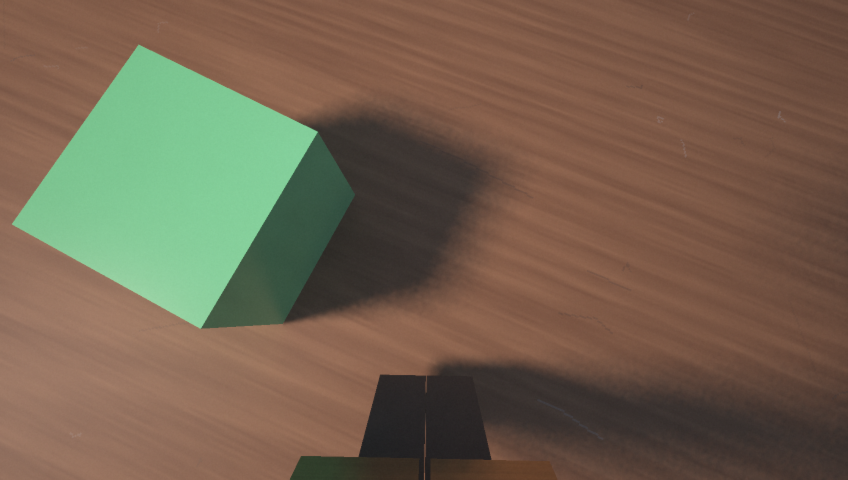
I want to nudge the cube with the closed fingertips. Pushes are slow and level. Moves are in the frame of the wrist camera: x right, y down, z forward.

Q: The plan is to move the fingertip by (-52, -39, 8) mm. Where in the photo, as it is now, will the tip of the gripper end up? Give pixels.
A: (260, 272)

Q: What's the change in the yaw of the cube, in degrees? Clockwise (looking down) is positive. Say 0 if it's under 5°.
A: 21
